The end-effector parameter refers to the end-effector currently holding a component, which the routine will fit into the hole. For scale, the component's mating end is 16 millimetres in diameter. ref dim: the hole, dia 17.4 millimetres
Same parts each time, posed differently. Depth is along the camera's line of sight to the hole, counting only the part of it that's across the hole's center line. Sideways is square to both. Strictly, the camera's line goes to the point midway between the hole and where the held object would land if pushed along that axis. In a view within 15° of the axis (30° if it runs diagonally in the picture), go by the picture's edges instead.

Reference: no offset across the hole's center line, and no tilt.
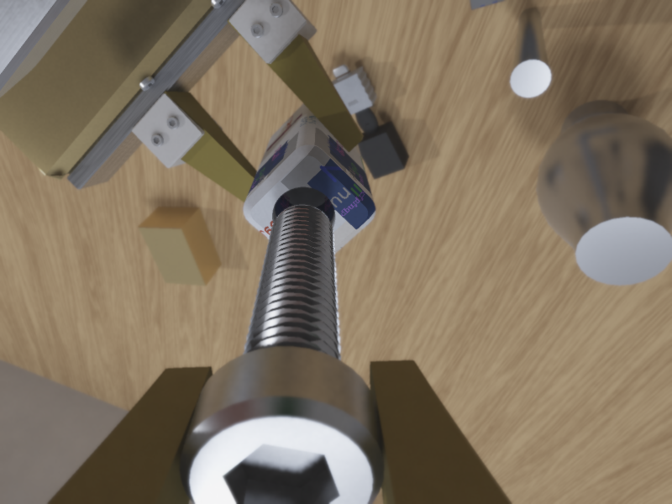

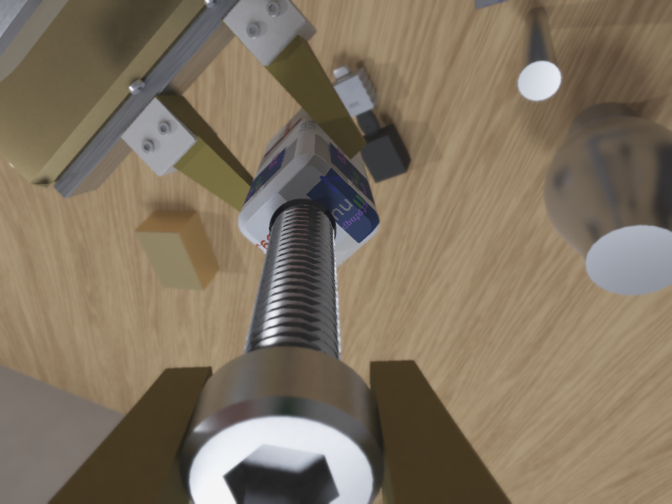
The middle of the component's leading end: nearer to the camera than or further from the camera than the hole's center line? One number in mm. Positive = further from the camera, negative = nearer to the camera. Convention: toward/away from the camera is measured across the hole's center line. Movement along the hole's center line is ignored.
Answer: 0.2
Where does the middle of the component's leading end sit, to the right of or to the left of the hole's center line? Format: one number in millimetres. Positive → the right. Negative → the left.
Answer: 0.1
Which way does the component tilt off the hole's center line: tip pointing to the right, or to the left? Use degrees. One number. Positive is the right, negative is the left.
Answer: 0
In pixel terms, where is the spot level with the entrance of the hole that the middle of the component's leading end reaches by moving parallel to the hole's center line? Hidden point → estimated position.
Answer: (303, 231)
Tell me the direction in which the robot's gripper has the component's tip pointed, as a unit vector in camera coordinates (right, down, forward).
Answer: [-0.03, -0.43, 0.90]

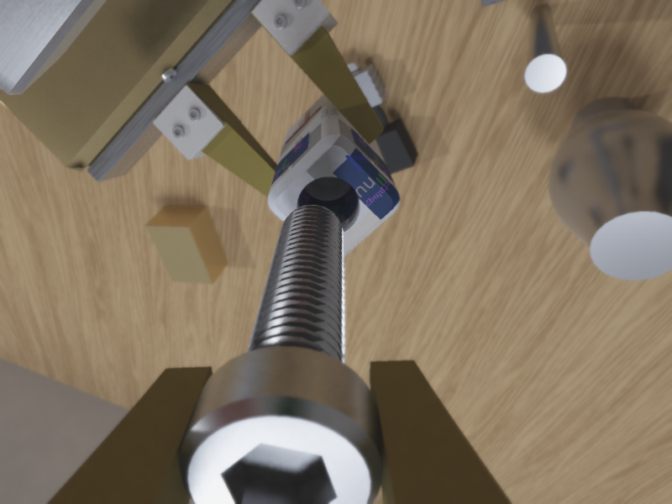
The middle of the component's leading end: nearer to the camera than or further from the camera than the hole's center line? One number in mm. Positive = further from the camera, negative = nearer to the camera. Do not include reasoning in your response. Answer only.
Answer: 2.6
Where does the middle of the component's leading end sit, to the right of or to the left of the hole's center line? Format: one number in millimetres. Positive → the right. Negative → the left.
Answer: -4.3
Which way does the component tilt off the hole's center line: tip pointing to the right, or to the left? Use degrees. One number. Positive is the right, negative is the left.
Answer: 2
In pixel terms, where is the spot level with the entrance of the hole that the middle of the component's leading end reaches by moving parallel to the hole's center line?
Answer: (313, 216)
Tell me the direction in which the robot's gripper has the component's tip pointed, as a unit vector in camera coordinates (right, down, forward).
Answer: [0.01, -0.43, 0.90]

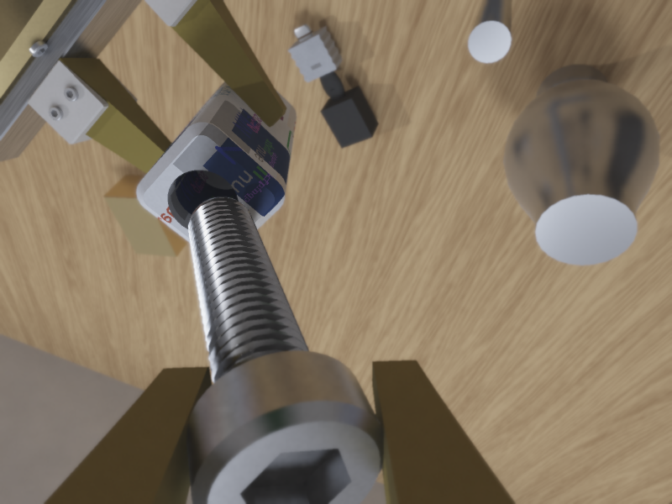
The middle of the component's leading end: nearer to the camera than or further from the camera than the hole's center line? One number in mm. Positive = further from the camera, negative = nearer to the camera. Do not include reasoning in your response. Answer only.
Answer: 2.3
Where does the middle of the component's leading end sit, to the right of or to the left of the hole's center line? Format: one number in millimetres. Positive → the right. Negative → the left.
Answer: 5.9
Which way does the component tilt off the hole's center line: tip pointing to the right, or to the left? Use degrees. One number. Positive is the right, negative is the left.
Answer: -15
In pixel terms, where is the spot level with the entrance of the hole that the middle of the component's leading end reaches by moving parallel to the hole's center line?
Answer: (222, 220)
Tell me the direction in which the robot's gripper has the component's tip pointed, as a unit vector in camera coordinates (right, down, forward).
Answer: [-0.31, -0.47, 0.83]

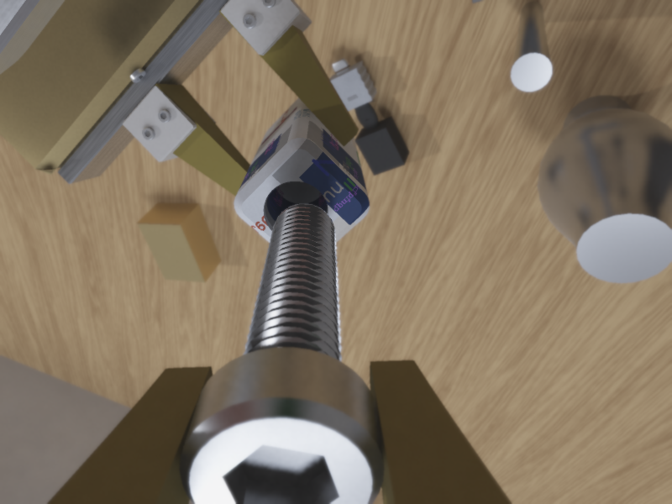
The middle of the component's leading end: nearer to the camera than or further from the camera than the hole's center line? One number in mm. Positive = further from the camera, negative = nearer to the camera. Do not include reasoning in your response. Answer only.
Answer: 1.7
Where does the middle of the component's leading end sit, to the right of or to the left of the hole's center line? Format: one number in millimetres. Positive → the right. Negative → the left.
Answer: 2.7
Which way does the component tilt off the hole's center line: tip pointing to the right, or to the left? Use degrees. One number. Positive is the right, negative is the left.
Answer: 0
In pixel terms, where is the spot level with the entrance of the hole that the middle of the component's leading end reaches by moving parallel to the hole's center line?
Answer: (305, 219)
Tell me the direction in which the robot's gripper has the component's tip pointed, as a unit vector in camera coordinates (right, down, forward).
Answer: [-0.02, -0.44, 0.90]

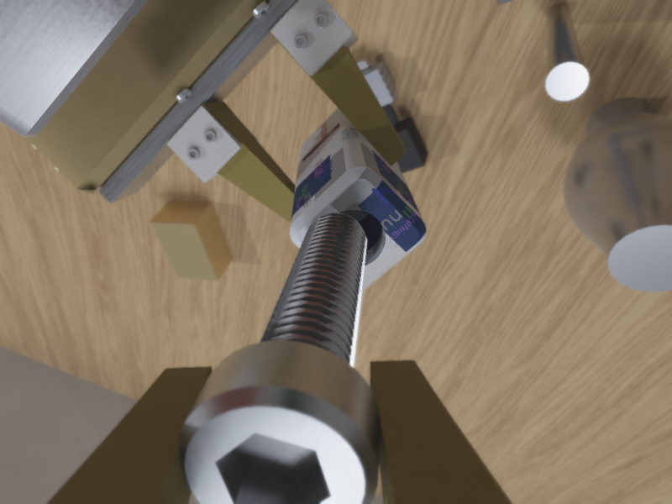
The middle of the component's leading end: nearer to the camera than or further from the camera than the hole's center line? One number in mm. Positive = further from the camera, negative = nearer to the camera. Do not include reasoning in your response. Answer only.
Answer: -2.1
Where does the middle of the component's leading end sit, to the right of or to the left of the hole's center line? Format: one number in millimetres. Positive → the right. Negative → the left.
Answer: -4.3
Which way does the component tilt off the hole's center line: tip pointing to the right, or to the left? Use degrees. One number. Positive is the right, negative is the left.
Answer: 7
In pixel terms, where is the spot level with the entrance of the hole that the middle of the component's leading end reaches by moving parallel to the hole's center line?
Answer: (336, 234)
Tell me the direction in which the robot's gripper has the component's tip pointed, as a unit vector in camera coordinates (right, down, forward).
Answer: [0.10, -0.39, 0.91]

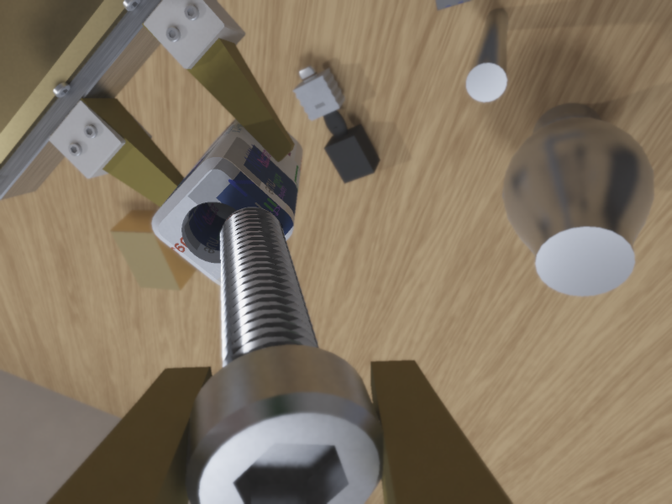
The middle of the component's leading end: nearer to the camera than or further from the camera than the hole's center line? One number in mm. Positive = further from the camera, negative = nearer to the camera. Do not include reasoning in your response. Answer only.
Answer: -4.5
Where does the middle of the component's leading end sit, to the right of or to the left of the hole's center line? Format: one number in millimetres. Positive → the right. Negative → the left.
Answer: 8.6
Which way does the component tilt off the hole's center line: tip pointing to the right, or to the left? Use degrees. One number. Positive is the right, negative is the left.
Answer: -10
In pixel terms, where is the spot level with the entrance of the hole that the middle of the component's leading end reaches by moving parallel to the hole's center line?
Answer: (253, 231)
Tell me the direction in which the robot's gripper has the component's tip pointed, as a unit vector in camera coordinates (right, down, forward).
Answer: [-0.21, -0.42, 0.88]

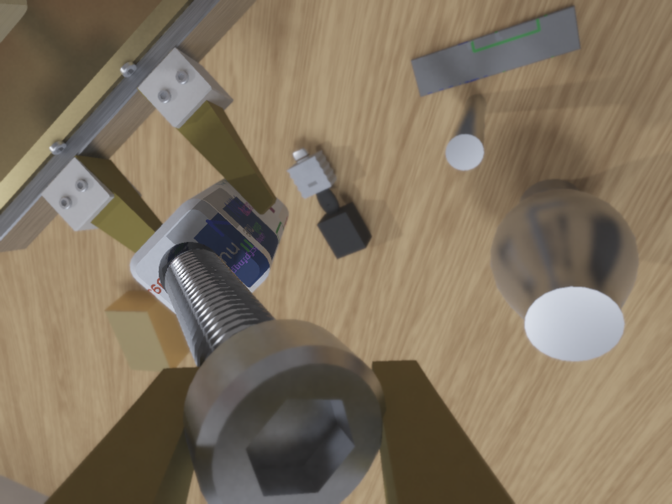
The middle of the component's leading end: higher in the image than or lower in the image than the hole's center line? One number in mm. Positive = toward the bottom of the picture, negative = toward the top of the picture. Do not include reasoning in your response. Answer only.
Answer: -0.1
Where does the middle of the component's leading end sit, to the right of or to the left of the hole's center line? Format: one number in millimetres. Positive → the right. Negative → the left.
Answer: 2.1
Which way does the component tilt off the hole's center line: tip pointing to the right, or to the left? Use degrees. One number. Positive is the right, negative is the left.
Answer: -23
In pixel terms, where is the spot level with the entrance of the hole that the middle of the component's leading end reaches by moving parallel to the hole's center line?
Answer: (200, 273)
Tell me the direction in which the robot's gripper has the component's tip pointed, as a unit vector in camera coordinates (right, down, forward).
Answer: [-0.41, -0.22, 0.88]
